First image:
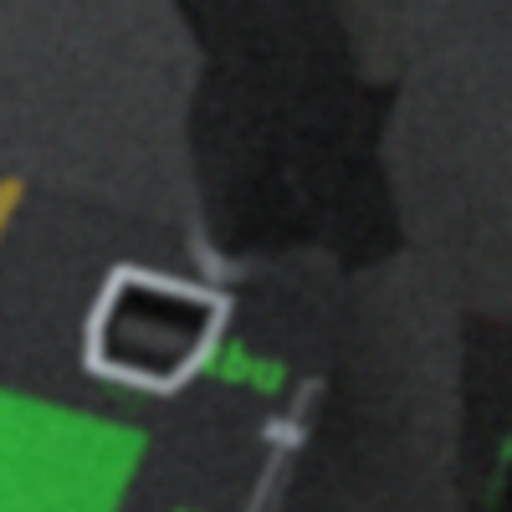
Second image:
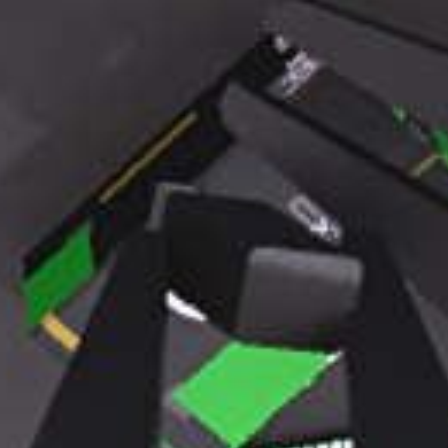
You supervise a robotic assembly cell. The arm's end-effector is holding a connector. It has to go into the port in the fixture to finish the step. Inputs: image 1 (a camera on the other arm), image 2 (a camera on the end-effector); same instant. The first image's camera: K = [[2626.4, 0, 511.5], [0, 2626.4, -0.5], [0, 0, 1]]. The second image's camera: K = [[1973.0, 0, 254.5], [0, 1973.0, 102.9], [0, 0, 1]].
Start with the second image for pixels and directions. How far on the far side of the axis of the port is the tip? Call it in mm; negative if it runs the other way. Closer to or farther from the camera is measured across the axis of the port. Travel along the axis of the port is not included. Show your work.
The second image: tip at (178, 217), port at (204, 278)
The first image: tip at (236, 242), port at (152, 331)
Let g be the gap along the axis, d the offset away from the second image's camera, and s the offset to the right in the second image
s ≈ -1.3 mm
In the second image it looks -8.0 mm out along the axis: 0.47 g + 0.88 d = -8.0
In the first image it looks 5.2 mm out along the axis: 0.51 g - 0.33 d - 0.79 s = 5.2
Solving: g = 1.7 mm, d = -10.0 mm
Answer: -10.0
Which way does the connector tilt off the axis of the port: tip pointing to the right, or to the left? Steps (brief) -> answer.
Tip at (178, 217)
30 mm back along its center line: (265, 278)
If it were straight, that would be at (207, 335)
The difference has a component of 69.7 px to the right
At about 9.31 px/mm, that's 69.7 / 9.31 = 7.5 mm
Its rear end leans asin(7.5 / 30) = 14° that way, so its tip points to the left
Answer: left
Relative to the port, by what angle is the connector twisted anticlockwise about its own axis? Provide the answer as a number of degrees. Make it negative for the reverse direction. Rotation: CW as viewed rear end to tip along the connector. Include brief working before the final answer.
Across its tip, its midline runs from (172, 249) to (184, 185)
Matched to the port, that would run from (156, 242) to (200, 192)
So it's rolled about 33° anticlockwise
Answer: 33
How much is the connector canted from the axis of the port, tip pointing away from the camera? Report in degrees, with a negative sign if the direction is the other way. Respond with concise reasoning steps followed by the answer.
Tip at (178, 217)
30 mm back along its center line: (265, 278)
If it were straight, that would be at (207, 335)
The difference has a component of 35.9 px nearer to the camera
At about 8.19 px/mm, that's 35.9 / 8.19 = 4.4 mm
Its rear end leans asin(4.4 / 30) = 8° that way, so its tip points further from the camera
Answer: 8
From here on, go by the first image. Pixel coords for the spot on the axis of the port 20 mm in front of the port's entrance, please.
(116, 203)
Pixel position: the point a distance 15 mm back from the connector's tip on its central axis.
(266, 163)
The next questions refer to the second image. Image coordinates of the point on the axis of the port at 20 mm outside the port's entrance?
(225, 357)
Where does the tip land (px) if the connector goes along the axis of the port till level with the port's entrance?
(177, 211)
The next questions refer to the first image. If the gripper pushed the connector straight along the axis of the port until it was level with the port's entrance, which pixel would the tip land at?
(238, 253)
